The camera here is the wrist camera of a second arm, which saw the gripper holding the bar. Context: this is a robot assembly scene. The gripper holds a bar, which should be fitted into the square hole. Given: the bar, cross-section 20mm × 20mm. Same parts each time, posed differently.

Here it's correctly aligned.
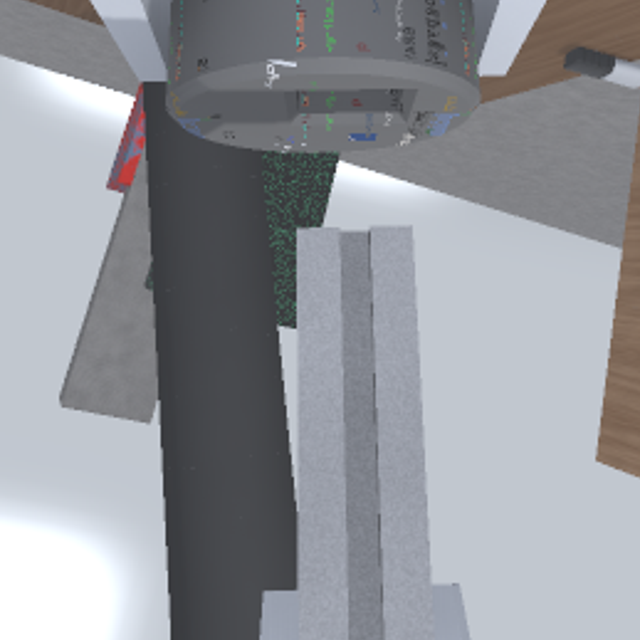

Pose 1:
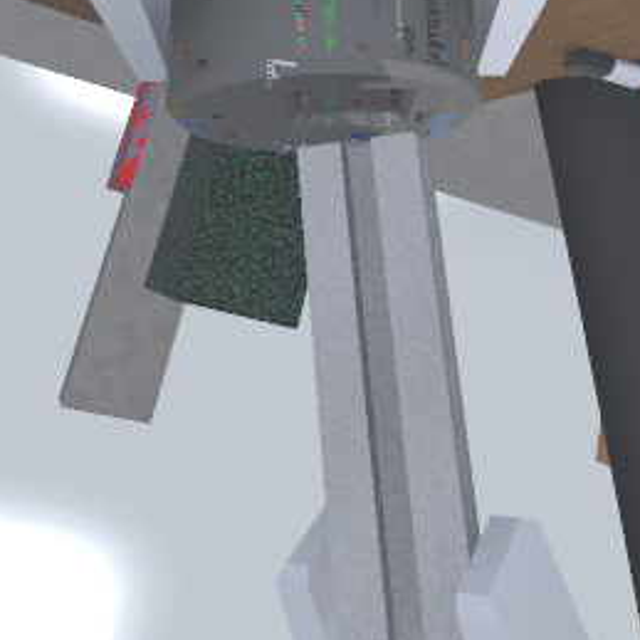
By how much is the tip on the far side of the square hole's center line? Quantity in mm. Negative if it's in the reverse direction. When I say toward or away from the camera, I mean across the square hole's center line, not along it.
-11

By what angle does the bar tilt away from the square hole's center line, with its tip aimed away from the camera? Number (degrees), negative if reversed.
-2

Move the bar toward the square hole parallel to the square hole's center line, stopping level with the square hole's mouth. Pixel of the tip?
(364, 90)

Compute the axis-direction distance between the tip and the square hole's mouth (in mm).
11 mm

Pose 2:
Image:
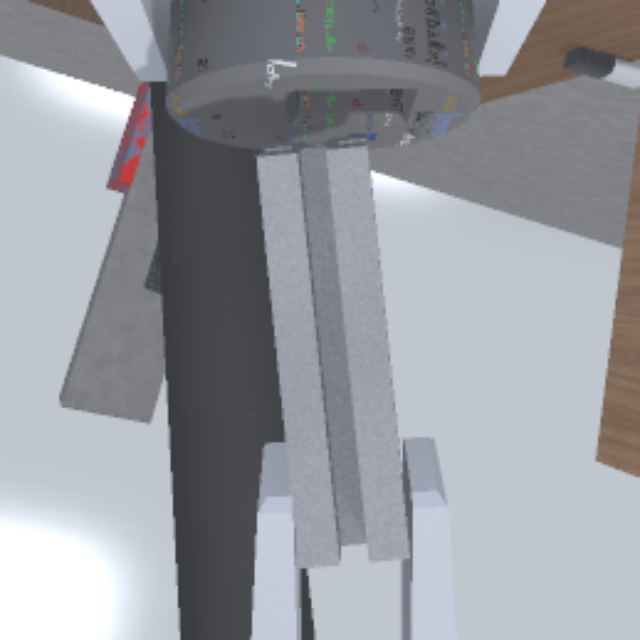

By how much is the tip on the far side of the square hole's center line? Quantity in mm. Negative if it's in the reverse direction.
0

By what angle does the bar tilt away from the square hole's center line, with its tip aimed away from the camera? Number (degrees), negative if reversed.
-20

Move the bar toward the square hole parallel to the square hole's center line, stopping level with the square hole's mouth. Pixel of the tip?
(314, 109)

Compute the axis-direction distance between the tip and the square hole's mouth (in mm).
7 mm

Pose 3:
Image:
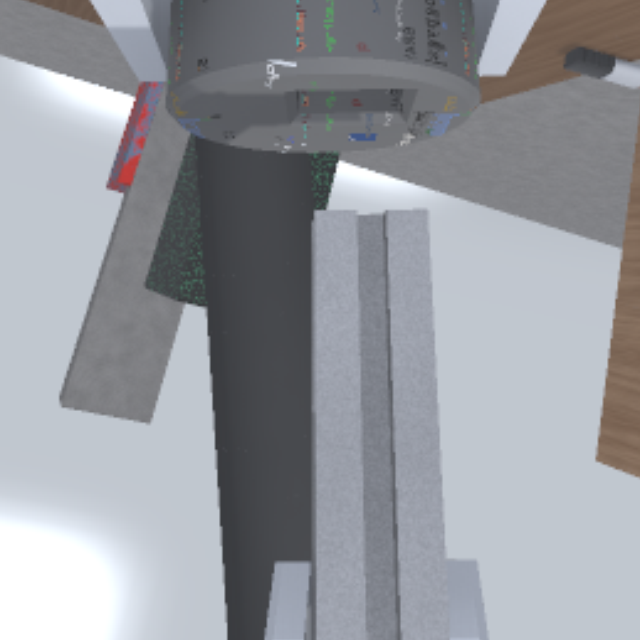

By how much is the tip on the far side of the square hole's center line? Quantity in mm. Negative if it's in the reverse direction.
+1

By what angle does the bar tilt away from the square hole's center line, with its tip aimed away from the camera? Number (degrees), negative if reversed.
-1

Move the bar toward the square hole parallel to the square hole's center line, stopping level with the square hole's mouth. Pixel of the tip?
(362, 110)

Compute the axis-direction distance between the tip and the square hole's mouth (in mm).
21 mm

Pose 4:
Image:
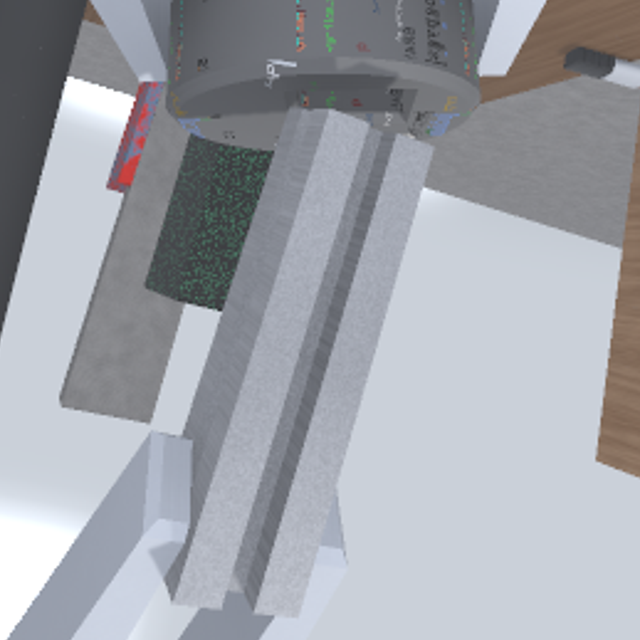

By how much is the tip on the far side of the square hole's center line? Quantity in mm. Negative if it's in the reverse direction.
-14

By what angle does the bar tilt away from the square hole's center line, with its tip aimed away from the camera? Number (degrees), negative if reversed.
-8

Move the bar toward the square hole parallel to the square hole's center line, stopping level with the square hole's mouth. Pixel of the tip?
(357, 86)

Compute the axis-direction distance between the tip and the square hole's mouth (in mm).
7 mm

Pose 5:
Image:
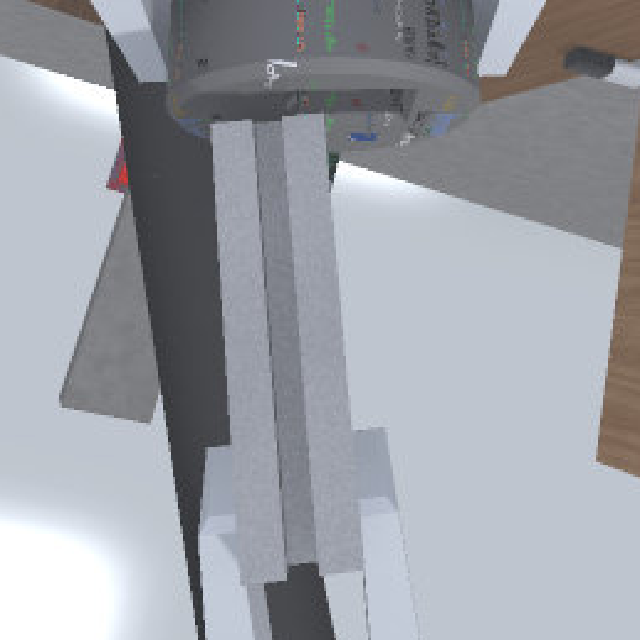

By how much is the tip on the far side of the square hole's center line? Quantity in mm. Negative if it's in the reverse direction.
-2

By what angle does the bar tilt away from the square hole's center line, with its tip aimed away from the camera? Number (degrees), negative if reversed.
-9

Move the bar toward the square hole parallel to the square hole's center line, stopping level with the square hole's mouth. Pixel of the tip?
(270, 107)

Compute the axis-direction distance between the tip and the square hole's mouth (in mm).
3 mm

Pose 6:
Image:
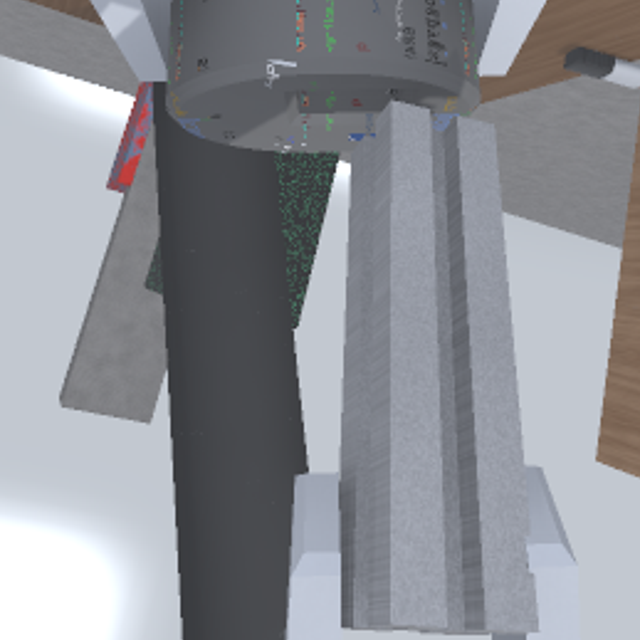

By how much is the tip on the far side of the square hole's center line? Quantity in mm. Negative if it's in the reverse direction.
-4

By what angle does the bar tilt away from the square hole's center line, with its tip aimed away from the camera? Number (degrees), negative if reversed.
+17

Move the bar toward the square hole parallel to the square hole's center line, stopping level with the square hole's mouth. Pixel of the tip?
(418, 99)

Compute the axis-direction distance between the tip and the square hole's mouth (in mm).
8 mm
